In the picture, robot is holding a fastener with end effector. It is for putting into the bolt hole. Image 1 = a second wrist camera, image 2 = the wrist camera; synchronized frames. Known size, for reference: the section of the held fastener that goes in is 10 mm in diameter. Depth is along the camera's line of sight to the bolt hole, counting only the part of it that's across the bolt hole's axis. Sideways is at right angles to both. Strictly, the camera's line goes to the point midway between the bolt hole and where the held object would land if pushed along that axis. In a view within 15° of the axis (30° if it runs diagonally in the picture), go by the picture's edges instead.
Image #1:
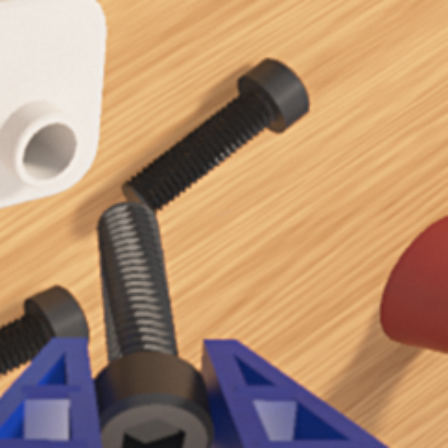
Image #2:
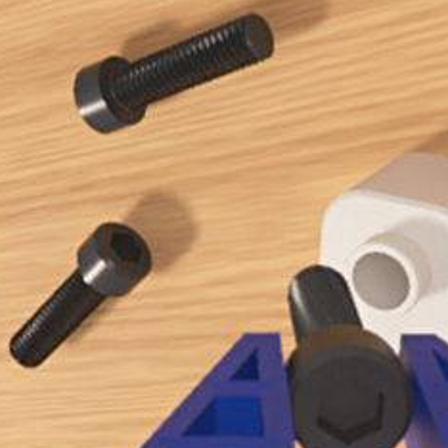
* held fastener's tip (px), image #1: [127, 224]
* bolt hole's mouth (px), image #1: [50, 151]
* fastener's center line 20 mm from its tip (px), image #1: [137, 311]
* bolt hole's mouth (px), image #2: [380, 281]
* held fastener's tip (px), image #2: [318, 293]
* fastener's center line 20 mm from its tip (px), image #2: [330, 338]
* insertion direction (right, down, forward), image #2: [0.50, -0.24, 0.83]
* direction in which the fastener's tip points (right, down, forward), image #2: [0.00, -0.18, 0.98]
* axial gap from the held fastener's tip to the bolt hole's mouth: 19 mm
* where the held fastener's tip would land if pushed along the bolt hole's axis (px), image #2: [367, 253]
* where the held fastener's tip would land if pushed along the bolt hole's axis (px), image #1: [62, 171]

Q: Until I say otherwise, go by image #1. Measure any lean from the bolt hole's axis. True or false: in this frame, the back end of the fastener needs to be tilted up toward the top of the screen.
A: True

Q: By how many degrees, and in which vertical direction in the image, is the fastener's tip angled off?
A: 25° up

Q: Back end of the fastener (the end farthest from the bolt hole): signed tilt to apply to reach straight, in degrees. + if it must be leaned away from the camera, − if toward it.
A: 18°

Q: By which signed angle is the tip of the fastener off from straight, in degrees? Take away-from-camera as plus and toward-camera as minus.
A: +18°

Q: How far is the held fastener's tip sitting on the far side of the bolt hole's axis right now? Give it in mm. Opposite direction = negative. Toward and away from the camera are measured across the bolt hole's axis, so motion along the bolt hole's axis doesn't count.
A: +5

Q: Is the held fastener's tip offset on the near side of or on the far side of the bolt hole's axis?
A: far side

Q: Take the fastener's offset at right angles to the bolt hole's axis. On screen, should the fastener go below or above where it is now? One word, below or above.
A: above

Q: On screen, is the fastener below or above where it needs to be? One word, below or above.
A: below

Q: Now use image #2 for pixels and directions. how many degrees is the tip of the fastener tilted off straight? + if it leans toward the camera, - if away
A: -25°

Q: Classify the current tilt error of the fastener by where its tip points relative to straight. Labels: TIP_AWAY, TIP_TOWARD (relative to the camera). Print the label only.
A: TIP_AWAY
